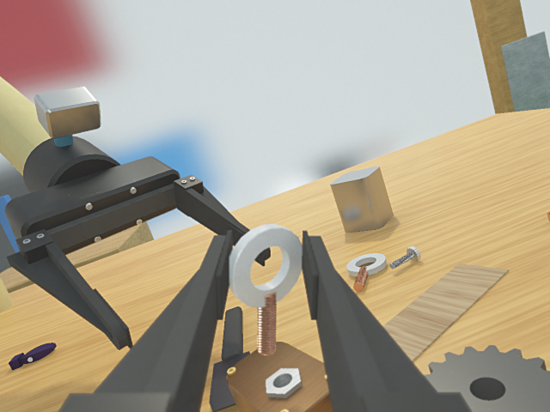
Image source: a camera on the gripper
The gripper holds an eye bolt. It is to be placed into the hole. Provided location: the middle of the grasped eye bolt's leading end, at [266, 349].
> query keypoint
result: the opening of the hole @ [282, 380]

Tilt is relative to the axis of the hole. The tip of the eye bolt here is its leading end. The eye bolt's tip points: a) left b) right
a
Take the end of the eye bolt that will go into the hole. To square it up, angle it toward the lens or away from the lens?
Toward the lens
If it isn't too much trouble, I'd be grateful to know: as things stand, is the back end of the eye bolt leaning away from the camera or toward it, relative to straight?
Toward
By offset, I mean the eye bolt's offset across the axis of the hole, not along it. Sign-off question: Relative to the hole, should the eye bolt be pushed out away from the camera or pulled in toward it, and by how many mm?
Out away from the camera, 2 mm
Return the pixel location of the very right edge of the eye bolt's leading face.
[275, 348]
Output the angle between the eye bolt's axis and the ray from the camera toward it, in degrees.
52 degrees
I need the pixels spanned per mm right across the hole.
2.3
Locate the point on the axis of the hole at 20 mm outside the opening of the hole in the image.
[267, 340]
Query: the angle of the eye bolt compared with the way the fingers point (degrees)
90 degrees
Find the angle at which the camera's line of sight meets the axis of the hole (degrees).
56 degrees
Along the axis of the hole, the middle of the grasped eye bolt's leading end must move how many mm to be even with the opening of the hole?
17 mm
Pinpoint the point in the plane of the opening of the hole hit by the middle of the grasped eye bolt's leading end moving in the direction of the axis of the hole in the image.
[280, 384]
